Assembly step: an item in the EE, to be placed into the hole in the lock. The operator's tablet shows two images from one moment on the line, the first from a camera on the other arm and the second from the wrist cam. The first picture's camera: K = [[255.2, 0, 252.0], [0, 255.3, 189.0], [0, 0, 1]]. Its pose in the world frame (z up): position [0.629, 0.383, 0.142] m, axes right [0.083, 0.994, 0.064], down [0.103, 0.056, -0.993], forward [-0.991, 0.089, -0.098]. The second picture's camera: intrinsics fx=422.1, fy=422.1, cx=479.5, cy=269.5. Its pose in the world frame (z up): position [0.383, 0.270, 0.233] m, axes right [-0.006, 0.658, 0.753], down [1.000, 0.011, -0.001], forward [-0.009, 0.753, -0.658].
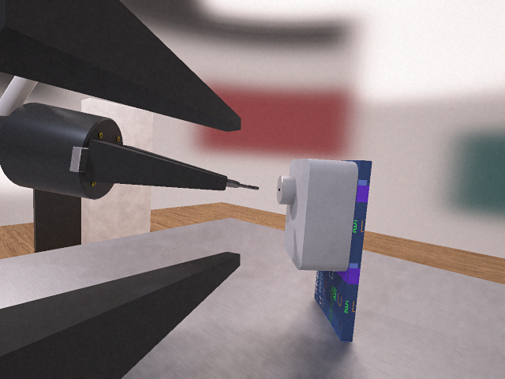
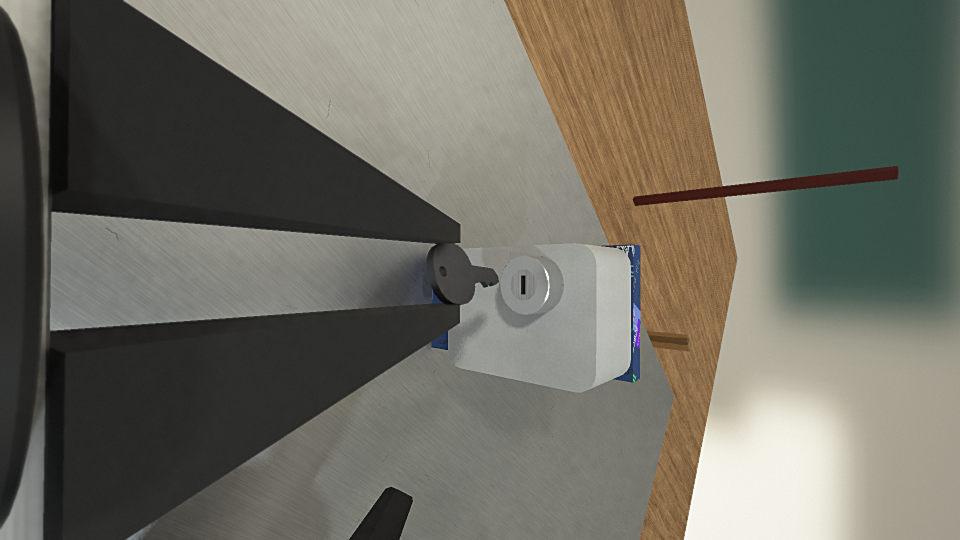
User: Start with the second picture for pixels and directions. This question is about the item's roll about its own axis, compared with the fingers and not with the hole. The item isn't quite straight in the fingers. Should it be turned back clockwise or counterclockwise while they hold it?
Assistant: It should be turned back clockwise, 16 degrees.

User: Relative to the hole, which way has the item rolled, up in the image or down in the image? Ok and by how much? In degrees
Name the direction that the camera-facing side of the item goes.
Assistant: Up, 16°

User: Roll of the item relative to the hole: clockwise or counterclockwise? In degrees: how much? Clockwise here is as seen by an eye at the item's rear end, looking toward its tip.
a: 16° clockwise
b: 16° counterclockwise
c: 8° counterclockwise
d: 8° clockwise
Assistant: b

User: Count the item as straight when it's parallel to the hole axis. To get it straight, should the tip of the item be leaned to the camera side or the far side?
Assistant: Lean it 7° to the camera side.

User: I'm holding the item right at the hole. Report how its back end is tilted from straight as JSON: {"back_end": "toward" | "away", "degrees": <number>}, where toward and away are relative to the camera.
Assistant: {"back_end": "toward", "degrees": 7}

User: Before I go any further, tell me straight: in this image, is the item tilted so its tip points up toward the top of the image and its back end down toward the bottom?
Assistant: No

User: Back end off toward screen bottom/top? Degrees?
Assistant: Toward screen top, 4°
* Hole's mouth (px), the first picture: (279, 189)
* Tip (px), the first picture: (258, 188)
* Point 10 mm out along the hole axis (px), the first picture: (269, 189)
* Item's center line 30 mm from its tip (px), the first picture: (228, 183)
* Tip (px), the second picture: (496, 279)
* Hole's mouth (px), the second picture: (523, 284)
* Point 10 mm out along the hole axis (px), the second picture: (510, 285)
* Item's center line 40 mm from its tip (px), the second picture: (435, 271)
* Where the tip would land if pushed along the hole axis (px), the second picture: (522, 279)
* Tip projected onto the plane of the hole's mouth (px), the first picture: (278, 189)

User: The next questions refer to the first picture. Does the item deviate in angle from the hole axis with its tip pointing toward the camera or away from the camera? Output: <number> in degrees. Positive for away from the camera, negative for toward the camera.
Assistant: -4
